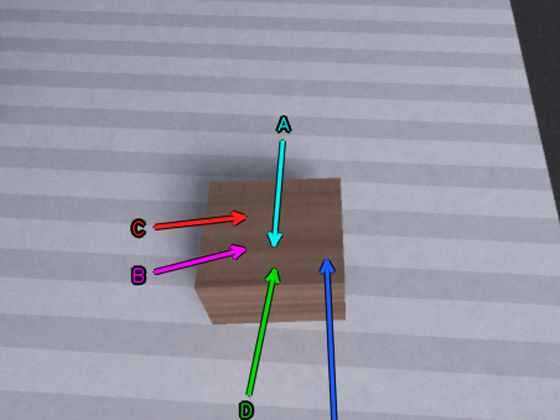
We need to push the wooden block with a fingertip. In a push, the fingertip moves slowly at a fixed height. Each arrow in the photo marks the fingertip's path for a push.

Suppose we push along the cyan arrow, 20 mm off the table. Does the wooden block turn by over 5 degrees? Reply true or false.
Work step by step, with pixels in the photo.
The push goes from (282, 141) to (274, 244).
In the photo, it goes mostly down.
The center of mass is at (277, 250). Projected to the push's height, it's at (275, 238).
The push's line passes through the center of mass.
Pushing down, through the center of mass, slides it with almost no turn.
Answer: false
